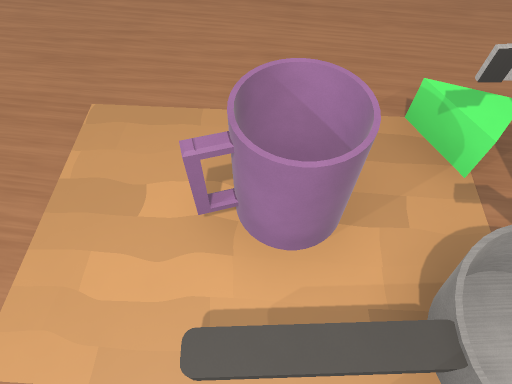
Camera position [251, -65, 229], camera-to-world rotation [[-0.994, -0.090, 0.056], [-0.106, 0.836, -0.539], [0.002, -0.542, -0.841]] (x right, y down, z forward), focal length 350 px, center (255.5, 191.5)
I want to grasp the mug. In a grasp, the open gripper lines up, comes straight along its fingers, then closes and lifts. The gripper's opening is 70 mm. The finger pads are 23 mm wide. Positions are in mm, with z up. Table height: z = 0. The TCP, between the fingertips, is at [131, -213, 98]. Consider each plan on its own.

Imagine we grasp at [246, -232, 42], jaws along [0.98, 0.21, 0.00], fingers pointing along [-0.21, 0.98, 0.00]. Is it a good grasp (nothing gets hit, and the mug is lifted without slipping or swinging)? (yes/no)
no

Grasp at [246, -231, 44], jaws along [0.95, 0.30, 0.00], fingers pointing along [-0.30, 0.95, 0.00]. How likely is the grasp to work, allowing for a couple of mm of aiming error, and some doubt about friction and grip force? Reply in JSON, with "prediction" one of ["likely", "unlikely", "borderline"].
{"prediction": "unlikely"}

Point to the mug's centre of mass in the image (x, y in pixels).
[284, 170]
